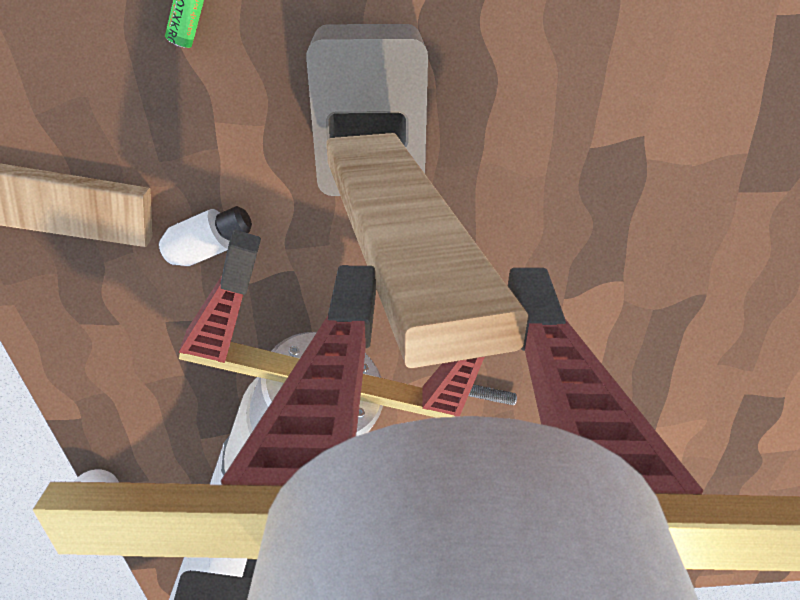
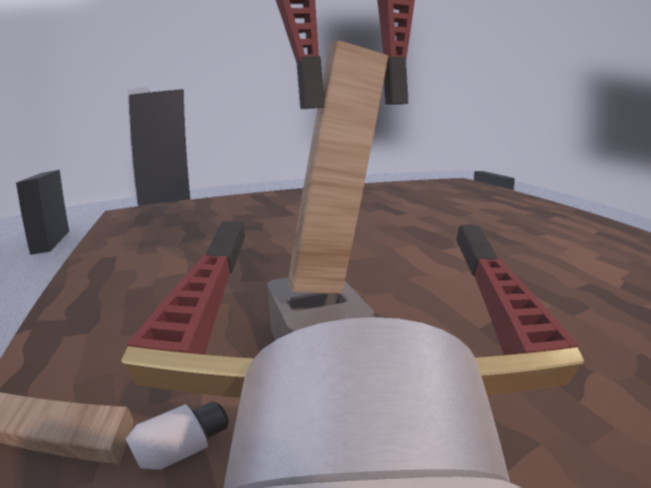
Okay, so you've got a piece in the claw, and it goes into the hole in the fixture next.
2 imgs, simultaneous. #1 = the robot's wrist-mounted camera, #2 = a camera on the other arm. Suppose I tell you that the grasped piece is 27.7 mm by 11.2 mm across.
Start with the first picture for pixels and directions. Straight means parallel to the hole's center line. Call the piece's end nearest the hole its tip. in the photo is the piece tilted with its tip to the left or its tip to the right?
left
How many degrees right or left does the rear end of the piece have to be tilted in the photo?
11° left.
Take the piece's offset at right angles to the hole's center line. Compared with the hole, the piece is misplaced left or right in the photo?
Left
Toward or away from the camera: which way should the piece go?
Toward the camera
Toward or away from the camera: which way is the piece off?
Away from the camera
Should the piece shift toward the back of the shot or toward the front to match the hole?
Toward the front
